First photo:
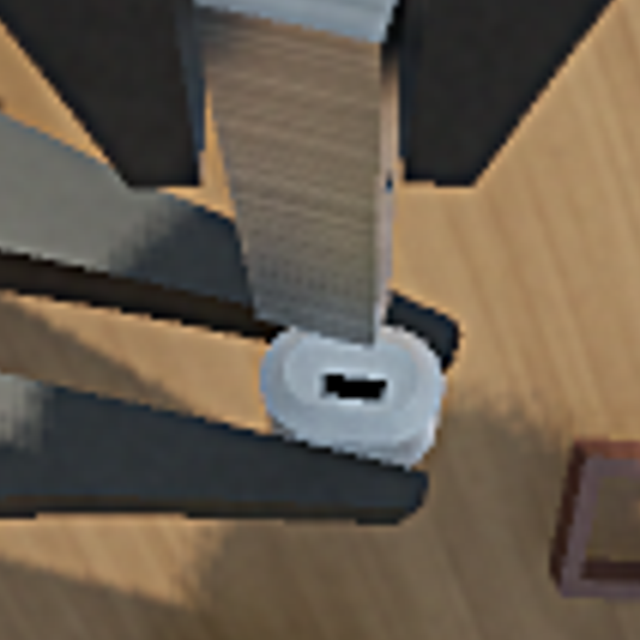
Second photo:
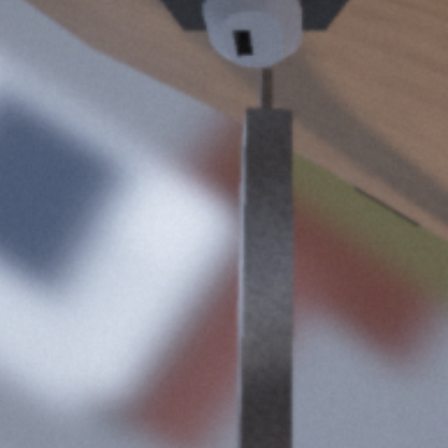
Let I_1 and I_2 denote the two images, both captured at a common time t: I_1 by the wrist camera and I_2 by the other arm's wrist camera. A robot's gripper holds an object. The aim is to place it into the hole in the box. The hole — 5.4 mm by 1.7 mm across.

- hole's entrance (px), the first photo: (353, 388)
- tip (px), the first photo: (325, 332)
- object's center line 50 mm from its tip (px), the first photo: (304, 77)
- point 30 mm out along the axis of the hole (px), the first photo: (350, 281)
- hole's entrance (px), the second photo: (243, 43)
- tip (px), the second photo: (265, 78)
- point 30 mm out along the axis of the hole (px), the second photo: (237, 280)
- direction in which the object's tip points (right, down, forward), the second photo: [0.01, -0.99, 0.16]
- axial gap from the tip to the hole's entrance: 7.1 mm
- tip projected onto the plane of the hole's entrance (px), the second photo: (265, 29)
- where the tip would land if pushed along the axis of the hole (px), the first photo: (327, 354)
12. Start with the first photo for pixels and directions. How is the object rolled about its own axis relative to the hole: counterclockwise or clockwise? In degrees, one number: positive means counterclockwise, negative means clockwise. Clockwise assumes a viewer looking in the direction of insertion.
-8
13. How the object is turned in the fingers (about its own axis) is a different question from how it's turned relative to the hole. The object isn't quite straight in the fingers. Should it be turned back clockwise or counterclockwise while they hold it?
It should be turned back counterclockwise, 17 degrees.
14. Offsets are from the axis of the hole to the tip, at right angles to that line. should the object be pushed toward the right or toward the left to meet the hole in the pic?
toward the right
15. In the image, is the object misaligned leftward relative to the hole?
Yes
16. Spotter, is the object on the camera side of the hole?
No
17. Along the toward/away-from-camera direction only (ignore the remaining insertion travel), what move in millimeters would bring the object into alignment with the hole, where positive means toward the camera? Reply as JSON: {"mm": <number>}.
{"mm": 3.4}
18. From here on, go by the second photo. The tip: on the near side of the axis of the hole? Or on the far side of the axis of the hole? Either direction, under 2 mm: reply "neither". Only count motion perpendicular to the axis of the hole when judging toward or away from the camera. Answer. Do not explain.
near side
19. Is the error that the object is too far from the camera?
No
